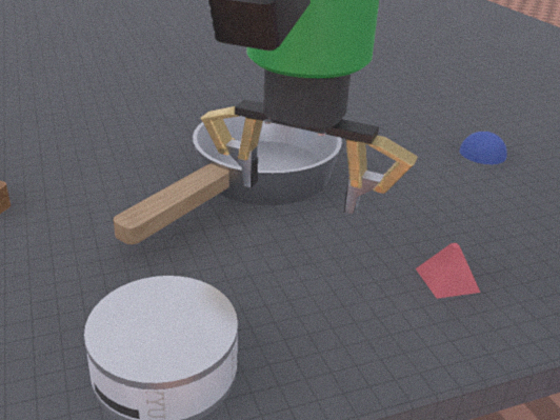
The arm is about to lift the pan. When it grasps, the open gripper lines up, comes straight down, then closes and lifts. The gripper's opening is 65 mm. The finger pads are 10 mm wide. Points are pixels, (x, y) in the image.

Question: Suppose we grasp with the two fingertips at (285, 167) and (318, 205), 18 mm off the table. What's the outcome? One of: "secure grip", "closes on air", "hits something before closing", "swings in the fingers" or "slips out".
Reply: swings in the fingers
